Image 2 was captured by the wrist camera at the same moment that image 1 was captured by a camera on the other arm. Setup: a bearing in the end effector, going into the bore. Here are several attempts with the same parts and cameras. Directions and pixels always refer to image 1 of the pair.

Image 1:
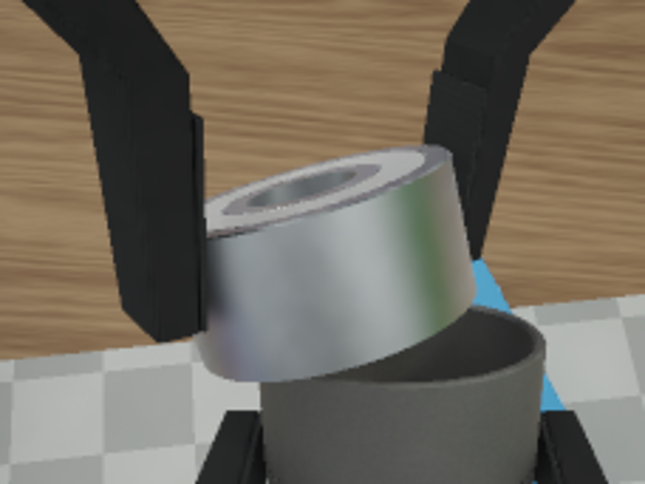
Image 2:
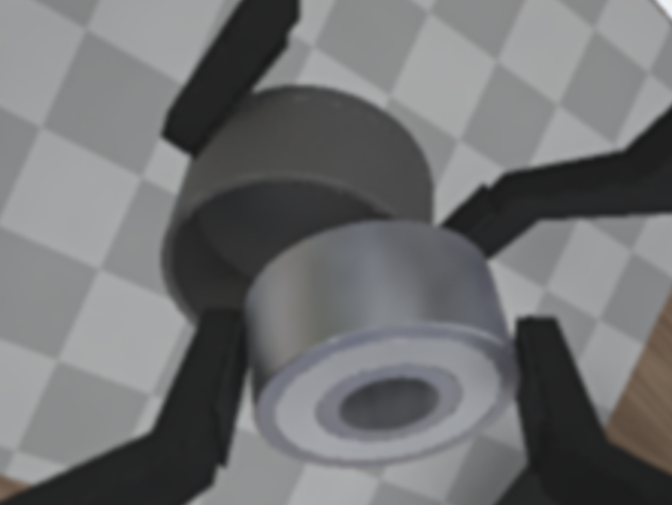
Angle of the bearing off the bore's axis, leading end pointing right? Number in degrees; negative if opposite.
14
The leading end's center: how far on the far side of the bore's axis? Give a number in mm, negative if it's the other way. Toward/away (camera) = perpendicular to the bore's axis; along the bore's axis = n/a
-8.4
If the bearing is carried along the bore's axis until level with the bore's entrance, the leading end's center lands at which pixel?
(339, 351)

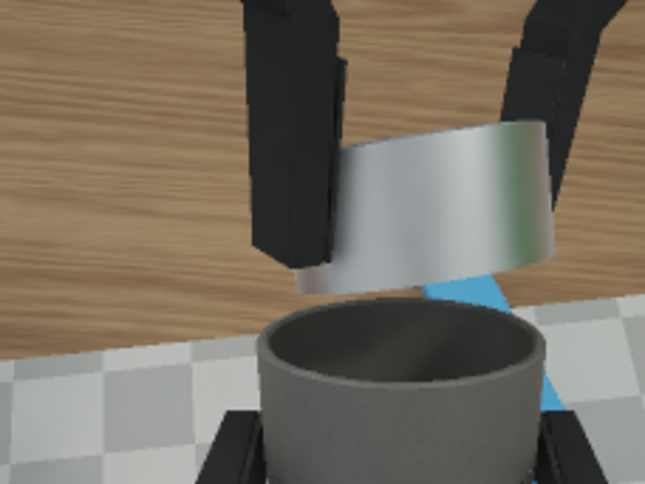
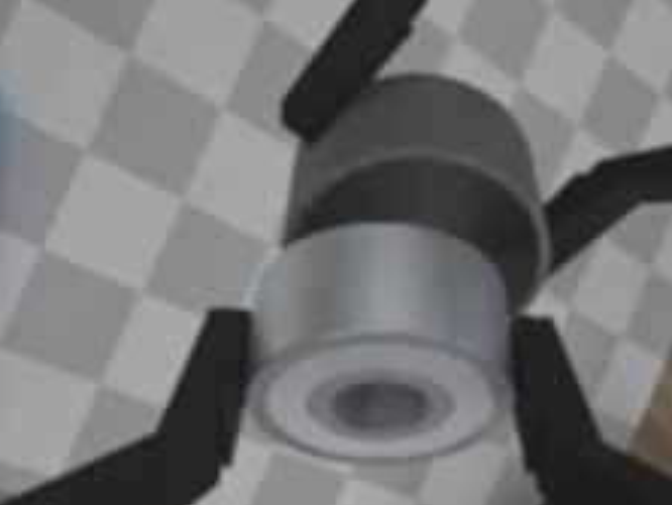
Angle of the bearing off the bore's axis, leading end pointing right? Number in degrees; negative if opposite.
9
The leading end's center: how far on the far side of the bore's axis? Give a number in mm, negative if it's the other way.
4.7
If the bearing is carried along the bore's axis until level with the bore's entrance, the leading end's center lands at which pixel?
(423, 325)

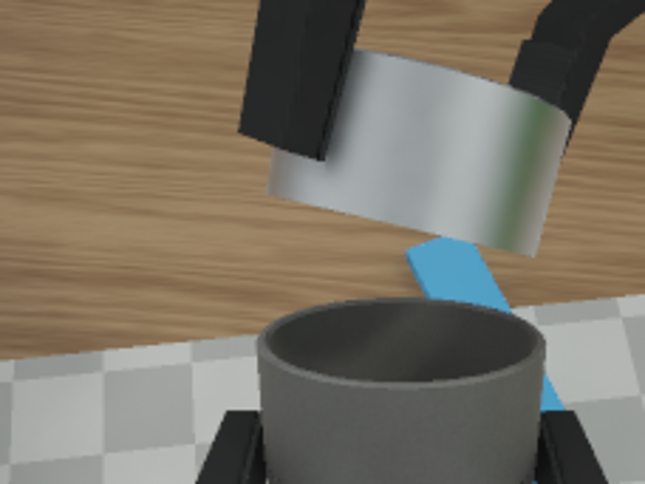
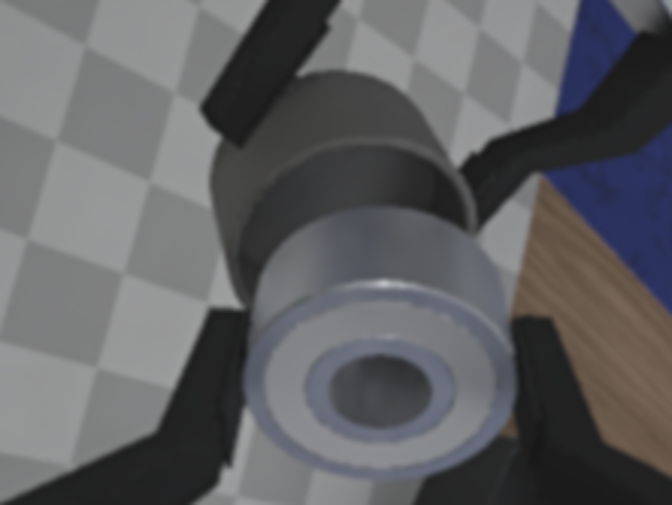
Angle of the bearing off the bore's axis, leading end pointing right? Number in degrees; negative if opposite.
-13
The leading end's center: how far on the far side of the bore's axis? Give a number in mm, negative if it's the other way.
0.1
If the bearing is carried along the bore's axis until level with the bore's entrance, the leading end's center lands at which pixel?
(400, 333)

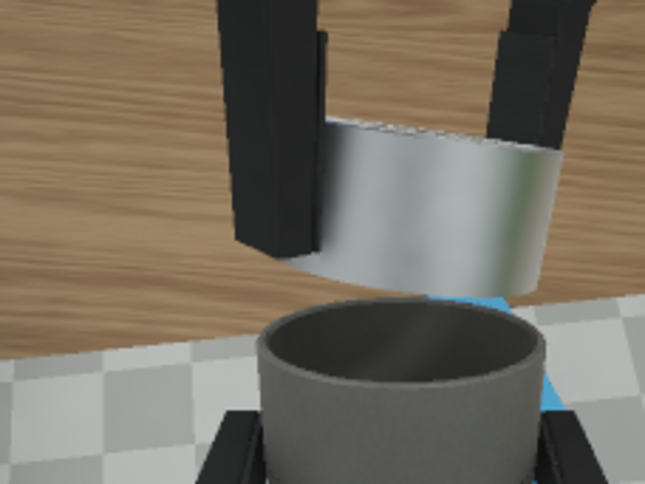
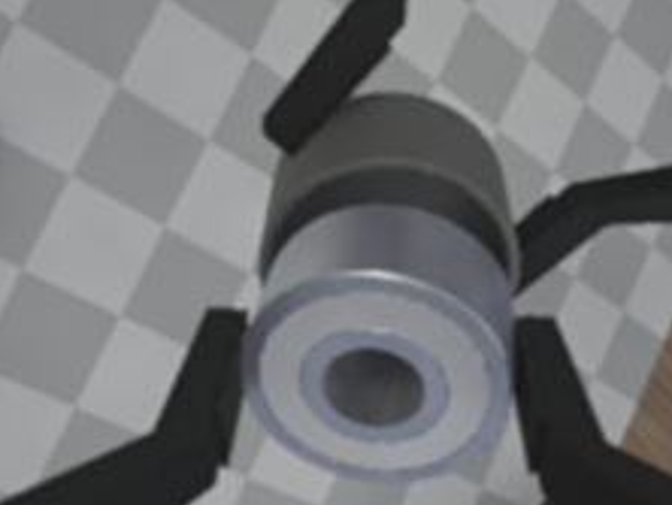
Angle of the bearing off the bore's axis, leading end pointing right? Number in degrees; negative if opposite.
-7
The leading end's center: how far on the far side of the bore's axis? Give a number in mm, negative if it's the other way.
-0.3
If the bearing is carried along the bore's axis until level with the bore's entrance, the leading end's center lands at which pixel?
(402, 334)
